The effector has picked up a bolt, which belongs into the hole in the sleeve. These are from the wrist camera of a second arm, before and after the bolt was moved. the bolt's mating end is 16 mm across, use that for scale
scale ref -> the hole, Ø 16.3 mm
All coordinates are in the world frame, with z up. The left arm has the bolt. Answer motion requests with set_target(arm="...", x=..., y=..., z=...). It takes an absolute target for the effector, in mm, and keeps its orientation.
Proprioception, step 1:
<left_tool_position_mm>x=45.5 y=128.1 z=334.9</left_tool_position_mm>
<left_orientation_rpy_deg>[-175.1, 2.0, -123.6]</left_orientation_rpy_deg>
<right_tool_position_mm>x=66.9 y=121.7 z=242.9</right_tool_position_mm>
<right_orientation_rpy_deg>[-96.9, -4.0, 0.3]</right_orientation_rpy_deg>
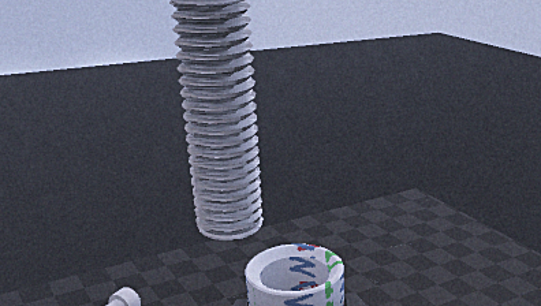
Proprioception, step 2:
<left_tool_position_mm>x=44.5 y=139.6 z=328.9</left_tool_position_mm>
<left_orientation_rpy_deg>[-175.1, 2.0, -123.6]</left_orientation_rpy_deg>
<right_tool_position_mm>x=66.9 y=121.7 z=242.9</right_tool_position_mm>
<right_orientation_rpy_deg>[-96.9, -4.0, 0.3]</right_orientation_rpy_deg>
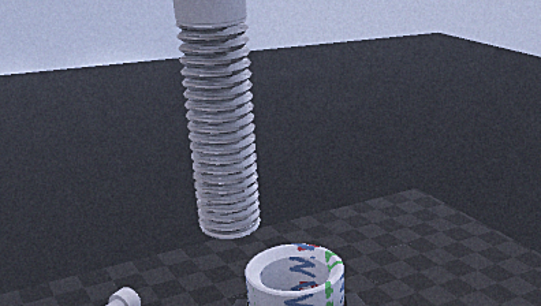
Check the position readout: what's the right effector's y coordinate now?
121.7

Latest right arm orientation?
[-96.9, -4.0, 0.3]
